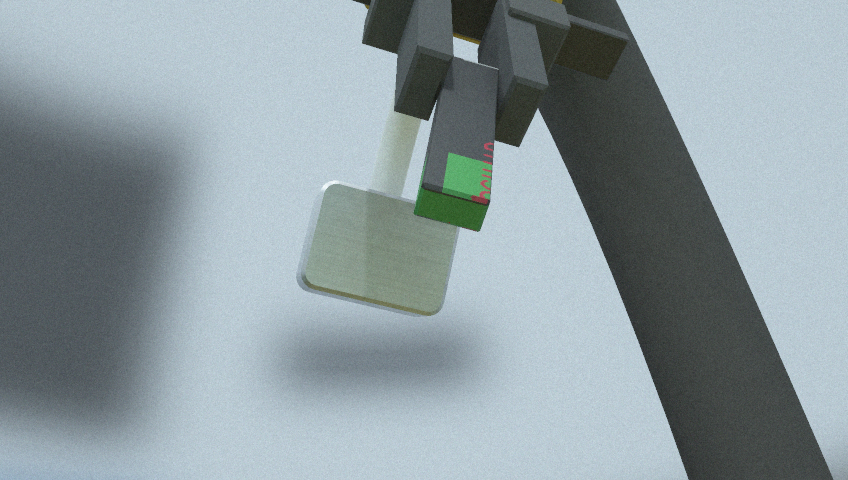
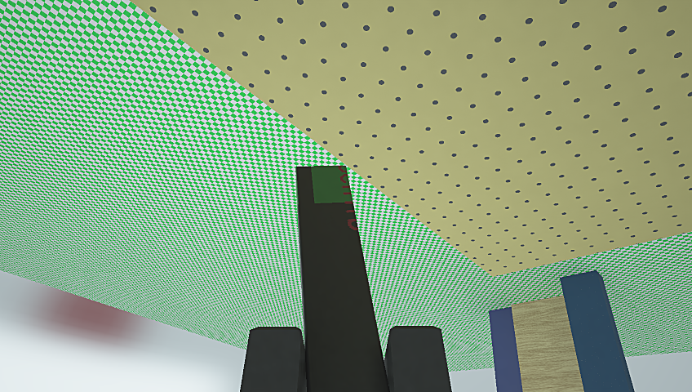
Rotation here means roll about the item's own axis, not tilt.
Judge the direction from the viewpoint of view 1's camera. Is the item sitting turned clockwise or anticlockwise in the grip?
Anticlockwise
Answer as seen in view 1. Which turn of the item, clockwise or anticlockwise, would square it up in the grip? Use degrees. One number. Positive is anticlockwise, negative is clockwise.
-4
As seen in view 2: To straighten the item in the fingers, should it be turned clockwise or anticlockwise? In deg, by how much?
Anticlockwise, 4°
